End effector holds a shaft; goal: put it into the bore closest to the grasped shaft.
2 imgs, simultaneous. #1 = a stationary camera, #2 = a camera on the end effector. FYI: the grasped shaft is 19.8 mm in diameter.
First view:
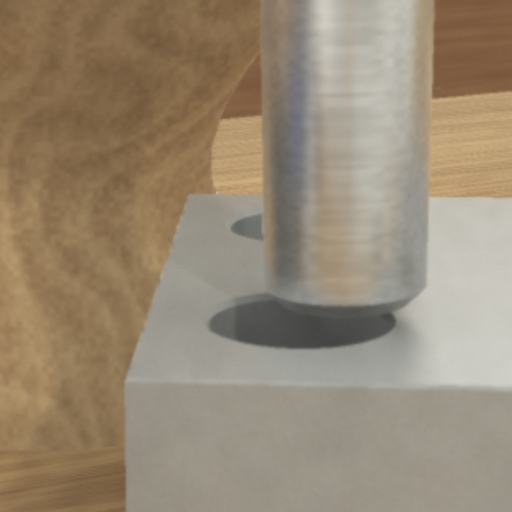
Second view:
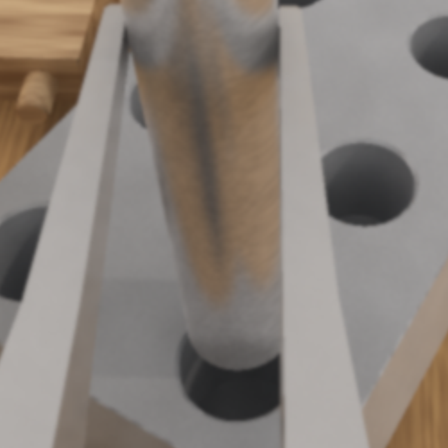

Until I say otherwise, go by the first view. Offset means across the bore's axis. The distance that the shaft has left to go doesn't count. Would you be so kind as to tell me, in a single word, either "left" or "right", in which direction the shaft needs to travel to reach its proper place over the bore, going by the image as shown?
left
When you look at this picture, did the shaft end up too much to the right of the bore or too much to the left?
right
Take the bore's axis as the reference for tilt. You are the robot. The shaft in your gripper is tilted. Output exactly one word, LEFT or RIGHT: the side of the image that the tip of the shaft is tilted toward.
RIGHT
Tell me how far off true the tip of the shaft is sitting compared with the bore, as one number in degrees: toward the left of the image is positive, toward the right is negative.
-2°
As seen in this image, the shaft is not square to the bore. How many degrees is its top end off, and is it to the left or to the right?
2 degrees, to the left
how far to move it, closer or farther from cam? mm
closer, 3.1 mm
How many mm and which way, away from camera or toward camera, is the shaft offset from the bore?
3.1 mm away from the camera.
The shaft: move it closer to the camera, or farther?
Closer
